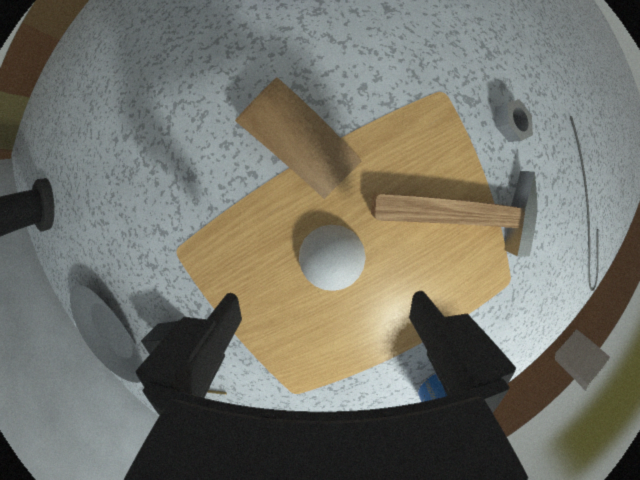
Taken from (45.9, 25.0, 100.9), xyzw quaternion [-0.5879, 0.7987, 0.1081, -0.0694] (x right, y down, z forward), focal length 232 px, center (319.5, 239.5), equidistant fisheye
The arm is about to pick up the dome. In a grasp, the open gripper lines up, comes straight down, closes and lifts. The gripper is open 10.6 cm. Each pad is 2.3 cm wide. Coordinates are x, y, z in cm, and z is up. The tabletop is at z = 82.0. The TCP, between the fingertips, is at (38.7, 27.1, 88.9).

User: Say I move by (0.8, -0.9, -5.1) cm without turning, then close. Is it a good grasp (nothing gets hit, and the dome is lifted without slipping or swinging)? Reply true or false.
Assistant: false
